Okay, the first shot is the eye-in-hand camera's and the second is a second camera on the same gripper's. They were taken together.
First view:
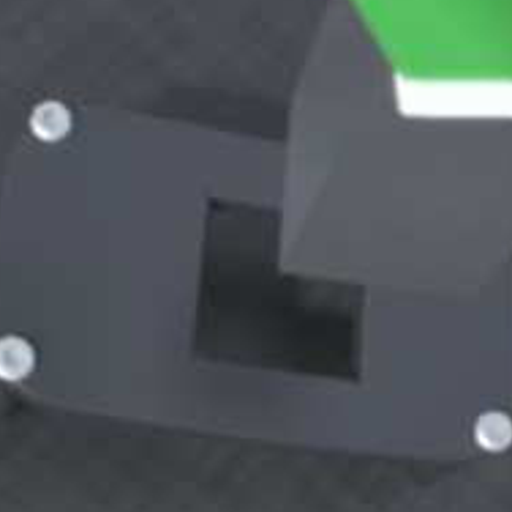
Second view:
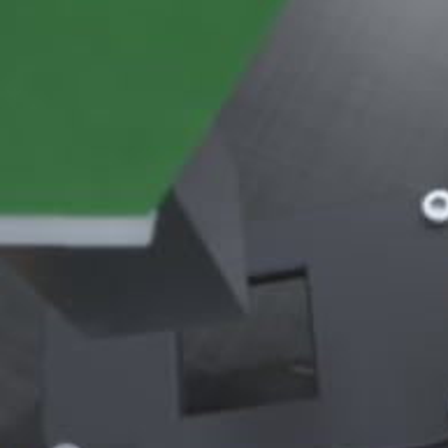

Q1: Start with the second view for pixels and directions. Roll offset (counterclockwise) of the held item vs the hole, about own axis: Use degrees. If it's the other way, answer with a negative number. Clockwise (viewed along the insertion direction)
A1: 0
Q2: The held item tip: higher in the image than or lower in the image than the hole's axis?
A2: Higher
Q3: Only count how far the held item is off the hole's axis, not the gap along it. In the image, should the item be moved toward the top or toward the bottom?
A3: Bottom
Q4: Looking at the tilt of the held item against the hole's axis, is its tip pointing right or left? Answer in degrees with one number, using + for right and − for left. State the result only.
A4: -4
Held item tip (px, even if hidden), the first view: (378,200)
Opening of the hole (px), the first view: (286,286)
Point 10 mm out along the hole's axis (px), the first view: (303,265)
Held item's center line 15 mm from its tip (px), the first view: (409,146)
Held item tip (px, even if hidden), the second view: (165,256)
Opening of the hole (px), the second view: (241,340)
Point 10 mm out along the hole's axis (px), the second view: (227,322)
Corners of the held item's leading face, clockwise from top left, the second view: (93,201), (231,179), (242,315), (97,334)
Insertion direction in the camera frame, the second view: [0.39, 0.49, 0.78]
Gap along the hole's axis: 40 mm
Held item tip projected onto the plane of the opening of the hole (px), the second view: (230,337)
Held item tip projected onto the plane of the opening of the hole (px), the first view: (298,294)
